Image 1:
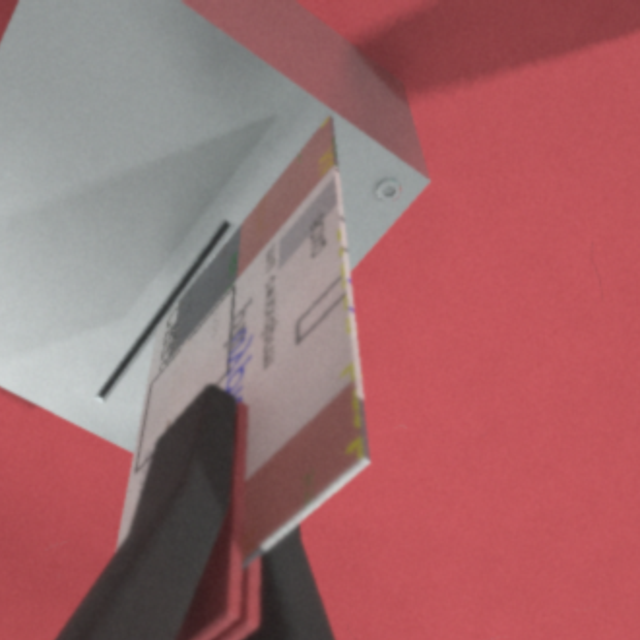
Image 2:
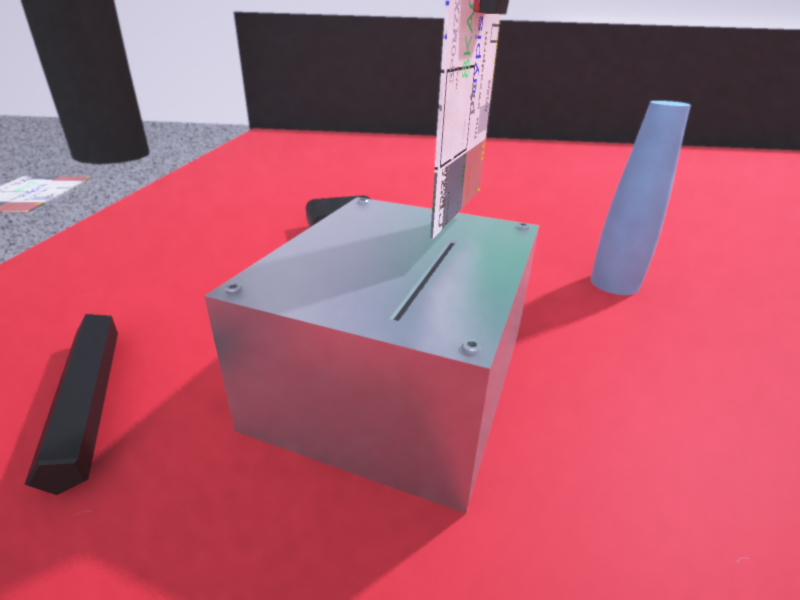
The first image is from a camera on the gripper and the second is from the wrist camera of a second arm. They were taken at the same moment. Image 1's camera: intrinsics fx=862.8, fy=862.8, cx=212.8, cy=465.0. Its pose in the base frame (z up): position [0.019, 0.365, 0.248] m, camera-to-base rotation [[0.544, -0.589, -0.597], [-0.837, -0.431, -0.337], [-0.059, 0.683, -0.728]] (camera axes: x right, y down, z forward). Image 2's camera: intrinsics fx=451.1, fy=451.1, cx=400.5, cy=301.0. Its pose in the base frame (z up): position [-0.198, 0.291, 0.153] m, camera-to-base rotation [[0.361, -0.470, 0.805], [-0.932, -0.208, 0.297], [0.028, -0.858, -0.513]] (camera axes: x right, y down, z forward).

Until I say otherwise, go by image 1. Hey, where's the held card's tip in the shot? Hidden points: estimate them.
[236, 232]
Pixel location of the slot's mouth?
[158, 319]
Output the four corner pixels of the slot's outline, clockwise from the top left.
[222, 226], [228, 230], [104, 398], [98, 395]
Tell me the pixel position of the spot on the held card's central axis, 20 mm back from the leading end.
[232, 289]
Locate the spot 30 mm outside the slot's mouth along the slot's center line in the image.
[141, 407]
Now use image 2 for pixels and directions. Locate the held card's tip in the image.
[458, 211]
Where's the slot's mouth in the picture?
[428, 273]
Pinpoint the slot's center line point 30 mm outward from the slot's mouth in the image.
[435, 174]
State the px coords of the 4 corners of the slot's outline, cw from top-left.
[450, 241], [454, 242], [399, 317], [393, 316]
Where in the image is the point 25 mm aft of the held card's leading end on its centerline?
[465, 136]
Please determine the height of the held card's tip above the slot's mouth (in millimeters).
9.5 mm
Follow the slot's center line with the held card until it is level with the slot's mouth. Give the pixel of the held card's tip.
[455, 237]
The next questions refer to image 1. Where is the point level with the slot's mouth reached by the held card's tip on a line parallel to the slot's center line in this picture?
[238, 208]
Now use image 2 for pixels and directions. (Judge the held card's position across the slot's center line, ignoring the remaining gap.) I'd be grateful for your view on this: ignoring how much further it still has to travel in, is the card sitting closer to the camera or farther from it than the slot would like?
farther
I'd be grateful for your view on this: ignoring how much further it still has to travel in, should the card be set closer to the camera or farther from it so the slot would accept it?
closer
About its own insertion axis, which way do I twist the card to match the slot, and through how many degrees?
Counterclockwise, through 2 degrees.
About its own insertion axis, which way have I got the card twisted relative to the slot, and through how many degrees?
Clockwise, through 2 degrees.
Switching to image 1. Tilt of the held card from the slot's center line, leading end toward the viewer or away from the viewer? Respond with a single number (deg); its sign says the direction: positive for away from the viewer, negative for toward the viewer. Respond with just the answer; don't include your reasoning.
0
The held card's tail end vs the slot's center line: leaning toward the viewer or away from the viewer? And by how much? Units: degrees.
0°
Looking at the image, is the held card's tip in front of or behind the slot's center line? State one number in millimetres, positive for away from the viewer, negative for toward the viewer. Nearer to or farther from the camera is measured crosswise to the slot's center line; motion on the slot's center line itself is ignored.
-28.4
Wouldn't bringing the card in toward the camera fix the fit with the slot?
No
